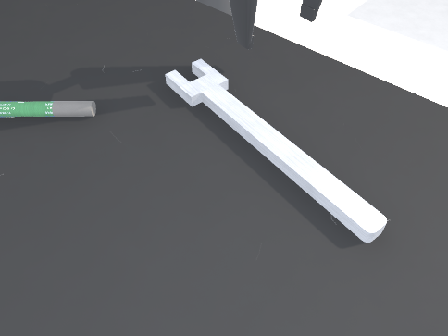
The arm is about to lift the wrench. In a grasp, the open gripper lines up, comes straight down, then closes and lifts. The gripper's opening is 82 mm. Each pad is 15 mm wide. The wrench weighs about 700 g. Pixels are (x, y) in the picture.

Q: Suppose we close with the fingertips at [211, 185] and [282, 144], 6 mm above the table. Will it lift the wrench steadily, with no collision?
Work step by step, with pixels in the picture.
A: Way in: a finger hits the wrench at [277, 134].
Answer: No
